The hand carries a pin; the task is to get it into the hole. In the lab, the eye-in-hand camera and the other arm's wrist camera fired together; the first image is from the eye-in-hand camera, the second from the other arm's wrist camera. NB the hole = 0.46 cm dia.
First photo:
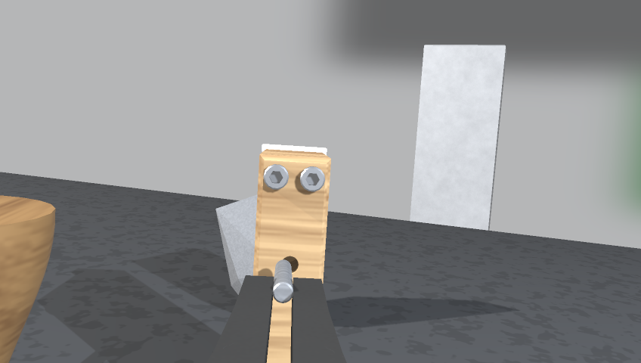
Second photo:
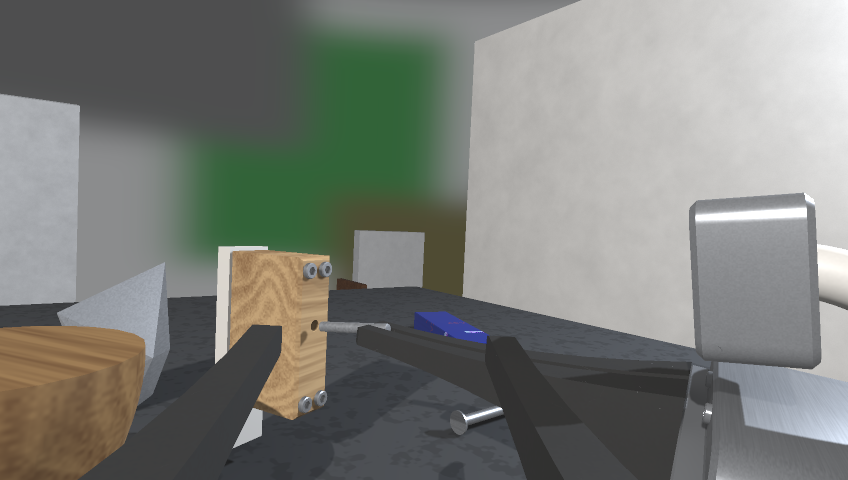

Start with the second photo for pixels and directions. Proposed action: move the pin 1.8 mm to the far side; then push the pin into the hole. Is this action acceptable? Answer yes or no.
No. Swing the pin's back end 6.1° toward the bottom of the picture, pivoting on its leading end. Then make that move, and slide it straight in.
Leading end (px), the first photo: (283,267)
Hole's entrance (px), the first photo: (289,265)
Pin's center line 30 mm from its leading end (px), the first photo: (283,290)
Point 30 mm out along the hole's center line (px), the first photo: (289,301)
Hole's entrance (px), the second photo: (314,325)
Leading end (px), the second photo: (321,326)
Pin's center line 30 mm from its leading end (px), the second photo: (382,328)
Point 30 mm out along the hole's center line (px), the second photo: (373,336)
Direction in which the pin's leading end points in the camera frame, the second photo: [-0.87, 0.05, 0.49]
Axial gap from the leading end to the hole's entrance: 5.1 mm
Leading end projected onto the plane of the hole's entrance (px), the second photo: (312,324)
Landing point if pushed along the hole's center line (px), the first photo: (283,262)
